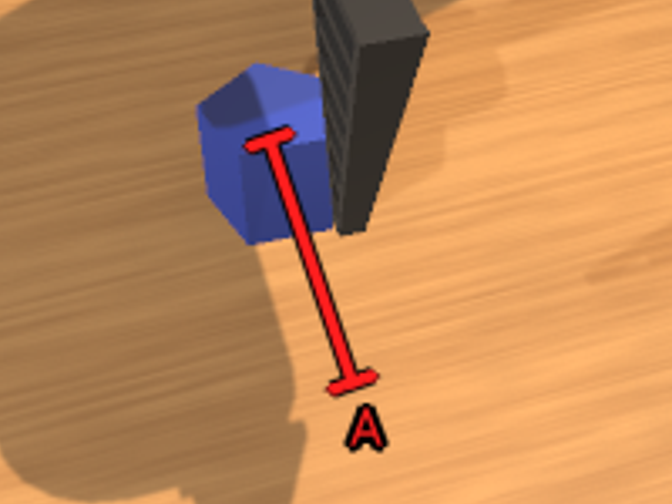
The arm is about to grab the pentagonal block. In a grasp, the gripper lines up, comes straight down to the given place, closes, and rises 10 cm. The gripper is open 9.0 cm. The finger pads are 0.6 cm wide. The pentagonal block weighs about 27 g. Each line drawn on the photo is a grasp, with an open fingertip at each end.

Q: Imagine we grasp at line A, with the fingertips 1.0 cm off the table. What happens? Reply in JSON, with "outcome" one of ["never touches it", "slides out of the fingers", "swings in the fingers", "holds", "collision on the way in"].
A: {"outcome": "collision on the way in"}
